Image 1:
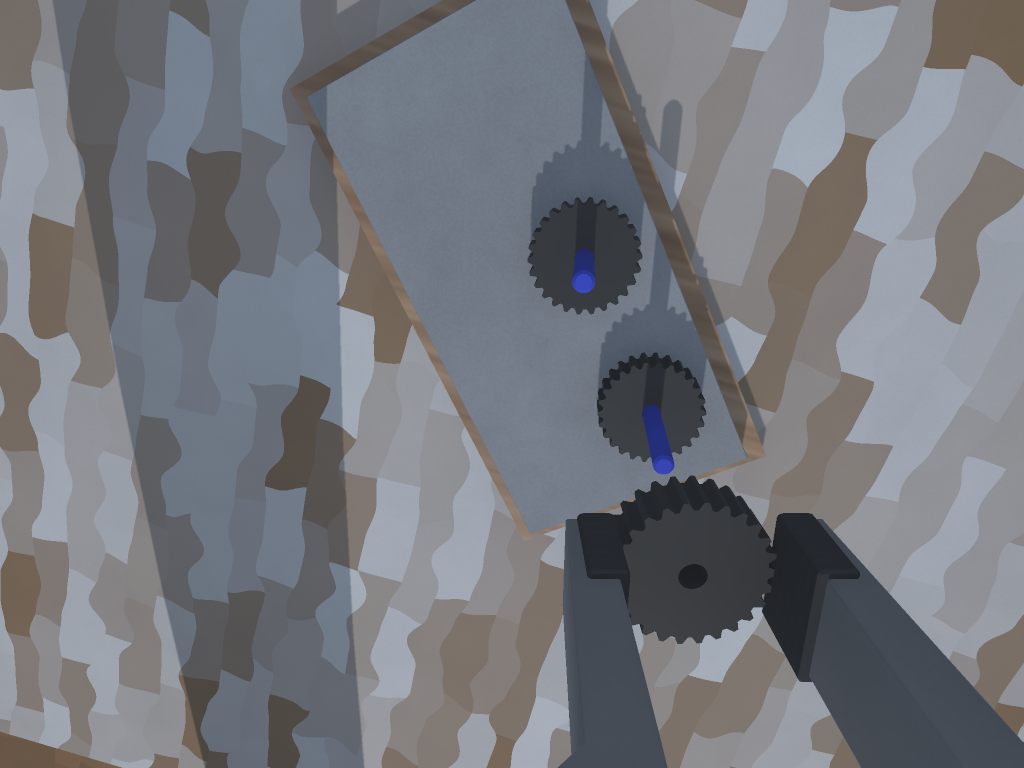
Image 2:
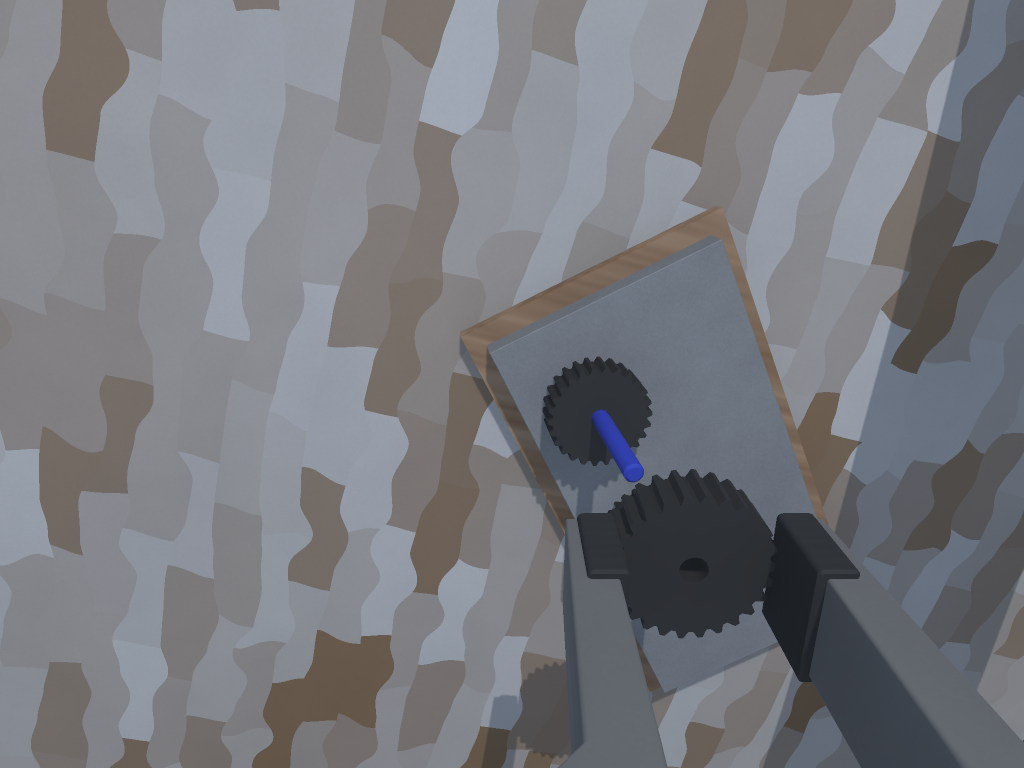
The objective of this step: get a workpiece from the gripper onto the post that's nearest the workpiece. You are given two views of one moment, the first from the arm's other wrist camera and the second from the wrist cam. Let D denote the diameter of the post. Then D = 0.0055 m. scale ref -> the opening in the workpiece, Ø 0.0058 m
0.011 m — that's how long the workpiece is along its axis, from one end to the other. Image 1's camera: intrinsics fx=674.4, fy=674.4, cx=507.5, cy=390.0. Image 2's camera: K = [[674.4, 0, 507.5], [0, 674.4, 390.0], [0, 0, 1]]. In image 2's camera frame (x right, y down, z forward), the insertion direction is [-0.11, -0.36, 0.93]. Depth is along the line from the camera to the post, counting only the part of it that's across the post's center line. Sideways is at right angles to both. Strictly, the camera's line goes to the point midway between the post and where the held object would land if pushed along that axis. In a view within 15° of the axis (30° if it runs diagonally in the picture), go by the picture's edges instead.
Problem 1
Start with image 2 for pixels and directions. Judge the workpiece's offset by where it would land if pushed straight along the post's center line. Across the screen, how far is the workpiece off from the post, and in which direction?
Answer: 1.2 mm to the right
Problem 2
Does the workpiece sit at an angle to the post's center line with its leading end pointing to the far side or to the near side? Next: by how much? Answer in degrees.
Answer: far side, 4°
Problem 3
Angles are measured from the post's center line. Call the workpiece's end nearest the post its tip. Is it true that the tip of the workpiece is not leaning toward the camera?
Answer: Yes
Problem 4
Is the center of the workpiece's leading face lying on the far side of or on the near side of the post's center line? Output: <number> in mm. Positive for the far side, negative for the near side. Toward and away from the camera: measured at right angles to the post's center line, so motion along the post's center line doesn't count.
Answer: -1.9
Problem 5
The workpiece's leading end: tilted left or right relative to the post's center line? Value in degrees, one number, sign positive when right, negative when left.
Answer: 5
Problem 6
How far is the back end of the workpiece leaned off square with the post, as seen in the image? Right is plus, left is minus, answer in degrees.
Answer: -5°
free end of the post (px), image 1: (663, 466)
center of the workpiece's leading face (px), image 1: (679, 544)
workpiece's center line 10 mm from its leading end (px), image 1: (691, 573)
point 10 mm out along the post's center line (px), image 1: (668, 484)
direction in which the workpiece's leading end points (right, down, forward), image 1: [0.00, -0.35, 0.94]
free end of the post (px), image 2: (634, 474)
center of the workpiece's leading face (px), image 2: (680, 539)
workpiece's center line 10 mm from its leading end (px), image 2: (692, 567)
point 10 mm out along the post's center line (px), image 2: (646, 493)
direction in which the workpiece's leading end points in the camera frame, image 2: [0.00, -0.35, 0.94]
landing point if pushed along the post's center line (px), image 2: (635, 466)
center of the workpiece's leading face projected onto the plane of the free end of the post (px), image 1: (663, 474)
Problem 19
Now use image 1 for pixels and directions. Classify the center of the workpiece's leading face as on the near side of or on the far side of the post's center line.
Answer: far side
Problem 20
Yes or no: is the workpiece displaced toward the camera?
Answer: No
